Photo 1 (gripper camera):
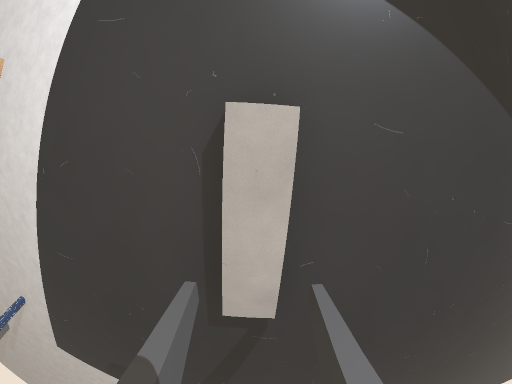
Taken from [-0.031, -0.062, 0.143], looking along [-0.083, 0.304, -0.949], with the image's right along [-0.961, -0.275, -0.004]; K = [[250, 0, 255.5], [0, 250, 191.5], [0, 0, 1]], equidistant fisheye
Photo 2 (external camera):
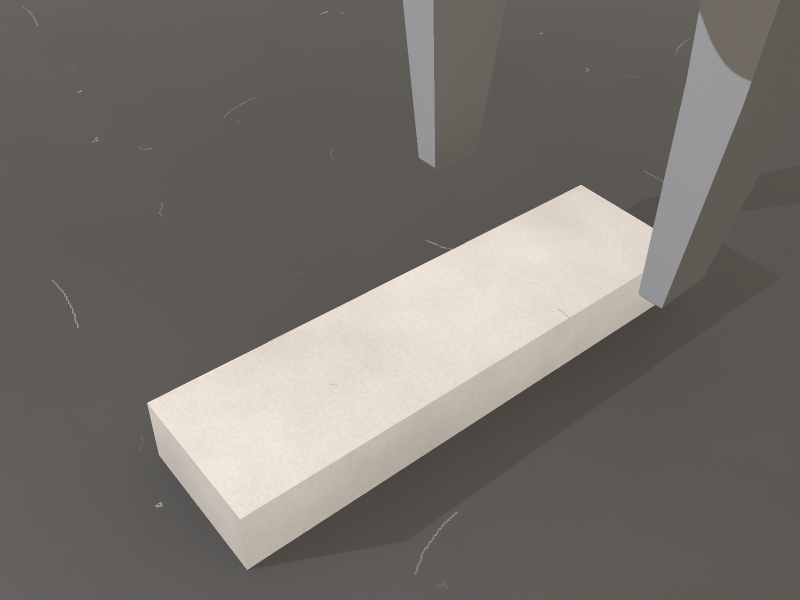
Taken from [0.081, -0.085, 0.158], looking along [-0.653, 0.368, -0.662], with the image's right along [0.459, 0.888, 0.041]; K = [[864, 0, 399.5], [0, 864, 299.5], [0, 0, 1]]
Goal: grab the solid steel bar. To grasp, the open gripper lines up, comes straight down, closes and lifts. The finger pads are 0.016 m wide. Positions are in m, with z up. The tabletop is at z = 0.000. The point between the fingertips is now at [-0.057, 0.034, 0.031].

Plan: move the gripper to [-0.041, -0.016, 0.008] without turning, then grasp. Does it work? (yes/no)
yes

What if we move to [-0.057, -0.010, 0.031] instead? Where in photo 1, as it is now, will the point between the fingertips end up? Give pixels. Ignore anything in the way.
[277, 228]

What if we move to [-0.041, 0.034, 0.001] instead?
[232, 258]
